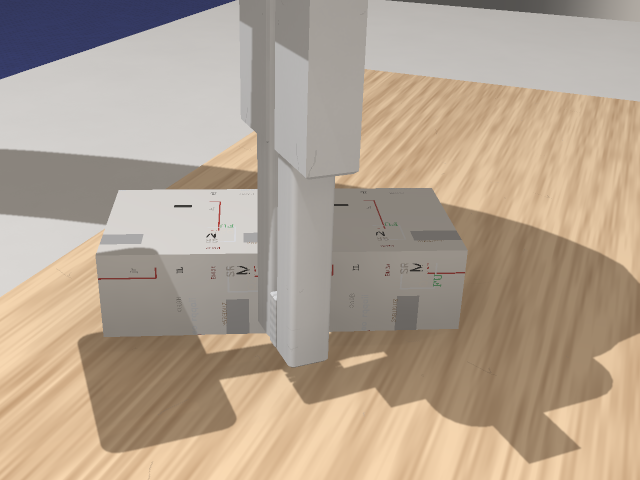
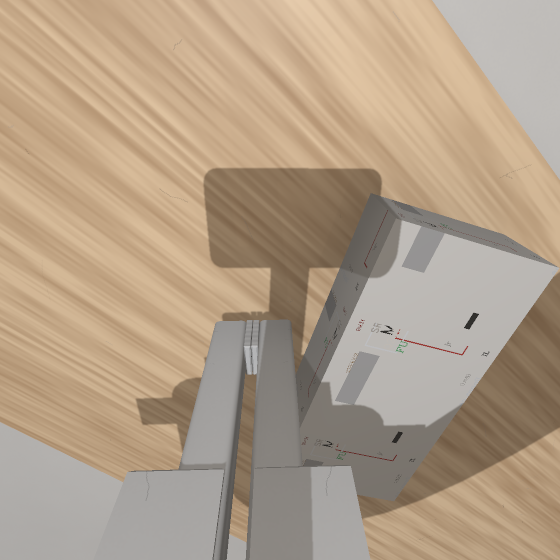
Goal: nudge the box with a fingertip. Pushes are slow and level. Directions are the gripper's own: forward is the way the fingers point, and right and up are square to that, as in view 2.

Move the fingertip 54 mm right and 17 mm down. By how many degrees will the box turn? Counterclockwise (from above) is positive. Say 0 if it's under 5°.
0
